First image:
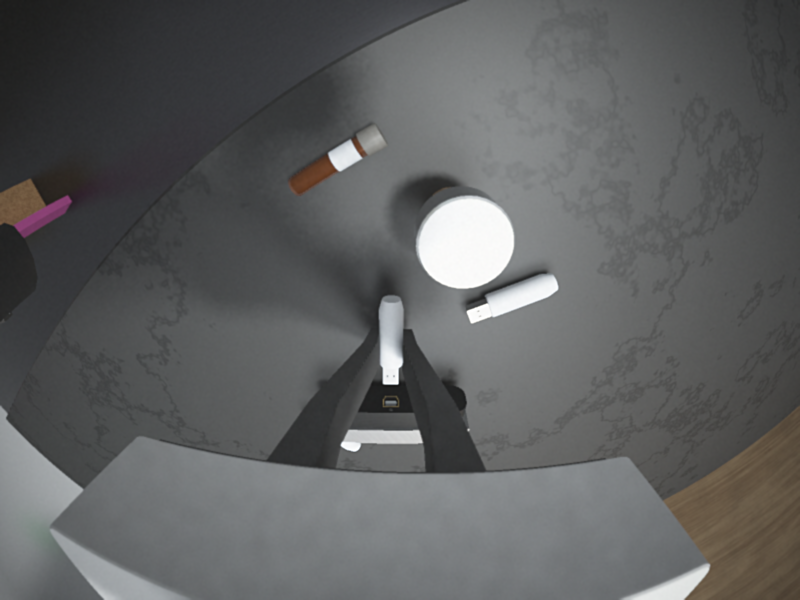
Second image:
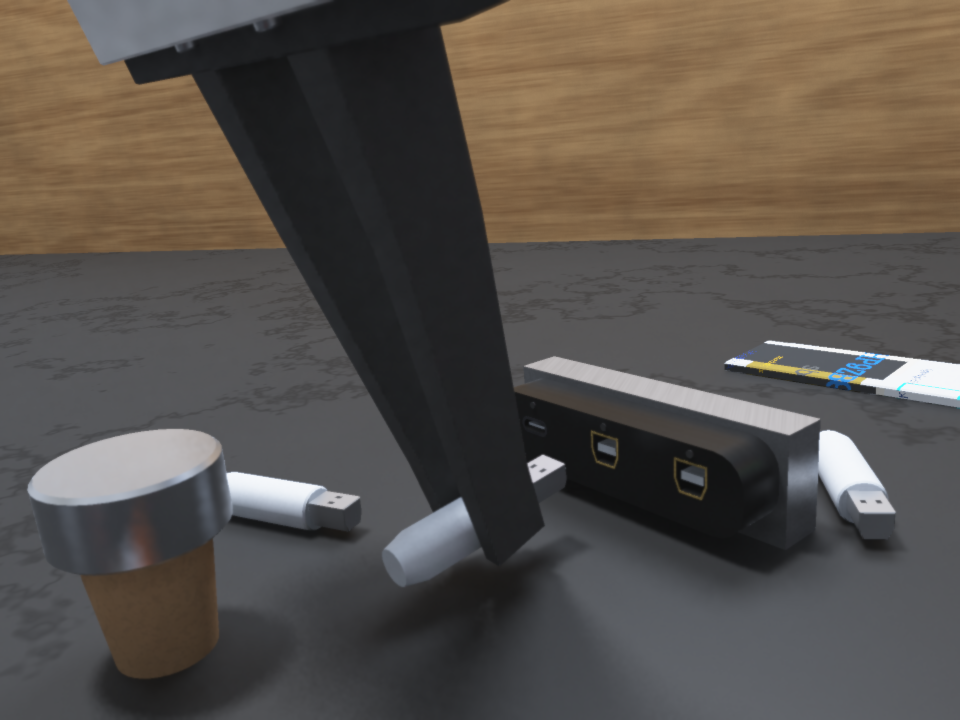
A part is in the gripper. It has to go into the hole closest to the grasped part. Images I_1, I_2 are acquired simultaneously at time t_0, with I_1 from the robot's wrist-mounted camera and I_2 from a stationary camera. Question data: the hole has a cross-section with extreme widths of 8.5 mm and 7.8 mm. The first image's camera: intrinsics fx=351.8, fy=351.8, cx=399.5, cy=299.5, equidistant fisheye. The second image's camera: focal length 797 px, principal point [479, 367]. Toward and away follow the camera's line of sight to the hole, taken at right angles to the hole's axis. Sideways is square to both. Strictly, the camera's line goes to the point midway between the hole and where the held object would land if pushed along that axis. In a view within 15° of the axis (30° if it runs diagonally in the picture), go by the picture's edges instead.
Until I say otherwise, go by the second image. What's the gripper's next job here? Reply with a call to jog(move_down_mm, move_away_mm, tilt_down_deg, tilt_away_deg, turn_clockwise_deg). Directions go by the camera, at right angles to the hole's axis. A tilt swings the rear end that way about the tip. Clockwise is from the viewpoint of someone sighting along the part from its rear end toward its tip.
jog(0.0, 0.0, -6, -4, -2)
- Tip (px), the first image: [390, 380]
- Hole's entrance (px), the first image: [390, 401]
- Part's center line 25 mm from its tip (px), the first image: [391, 343]
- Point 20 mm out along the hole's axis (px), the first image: [390, 378]
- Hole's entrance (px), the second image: [604, 450]
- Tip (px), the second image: [555, 471]
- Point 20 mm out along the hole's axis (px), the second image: [551, 473]
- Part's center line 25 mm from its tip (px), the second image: [481, 515]
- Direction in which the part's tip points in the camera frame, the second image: [0.76, -0.35, 0.54]
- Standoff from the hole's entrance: 18.2 mm
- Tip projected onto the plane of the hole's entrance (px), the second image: [604, 450]
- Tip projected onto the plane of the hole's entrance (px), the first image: [391, 401]
